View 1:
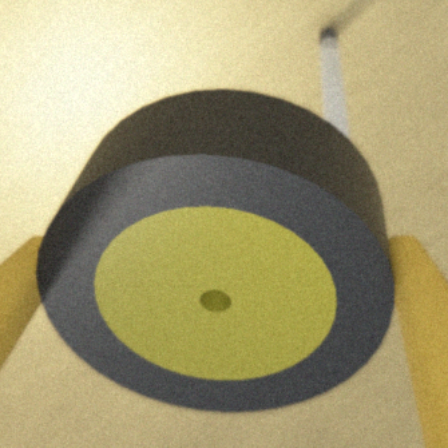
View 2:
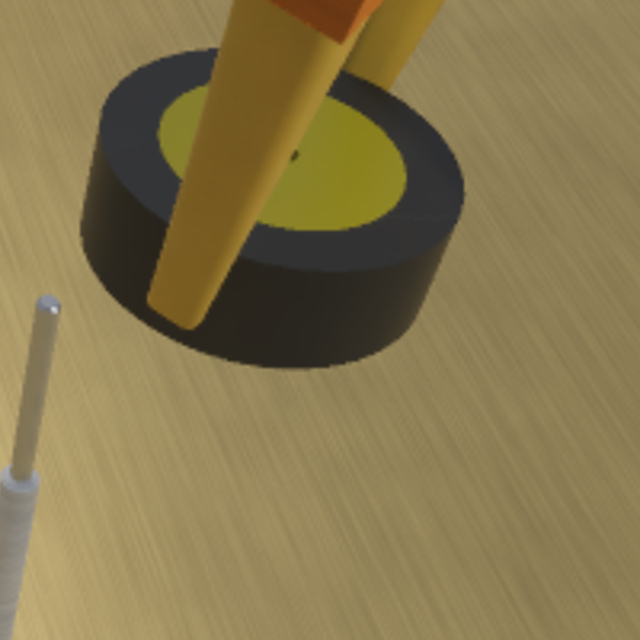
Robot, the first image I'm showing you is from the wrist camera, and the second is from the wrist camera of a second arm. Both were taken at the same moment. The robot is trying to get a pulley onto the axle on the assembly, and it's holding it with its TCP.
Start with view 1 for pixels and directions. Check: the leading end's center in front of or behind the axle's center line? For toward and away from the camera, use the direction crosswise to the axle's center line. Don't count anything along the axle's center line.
in front
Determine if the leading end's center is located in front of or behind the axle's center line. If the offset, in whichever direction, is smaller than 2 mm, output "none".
in front
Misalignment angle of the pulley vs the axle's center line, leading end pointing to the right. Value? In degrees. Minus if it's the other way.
2
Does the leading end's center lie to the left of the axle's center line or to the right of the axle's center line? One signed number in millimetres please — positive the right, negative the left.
-22.2
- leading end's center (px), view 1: (232, 216)
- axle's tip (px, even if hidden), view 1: (350, 278)
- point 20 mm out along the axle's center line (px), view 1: (359, 372)
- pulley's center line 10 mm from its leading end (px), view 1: (223, 260)
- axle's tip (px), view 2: (49, 301)
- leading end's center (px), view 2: (251, 254)
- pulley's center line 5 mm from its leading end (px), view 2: (260, 226)
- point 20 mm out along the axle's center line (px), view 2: (67, 189)
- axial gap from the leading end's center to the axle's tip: 6.2 mm
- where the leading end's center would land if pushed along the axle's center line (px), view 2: (242, 286)
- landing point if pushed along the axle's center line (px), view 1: (236, 193)
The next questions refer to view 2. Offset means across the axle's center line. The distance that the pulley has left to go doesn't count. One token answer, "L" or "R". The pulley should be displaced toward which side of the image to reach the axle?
L
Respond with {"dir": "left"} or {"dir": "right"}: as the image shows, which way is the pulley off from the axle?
{"dir": "right"}
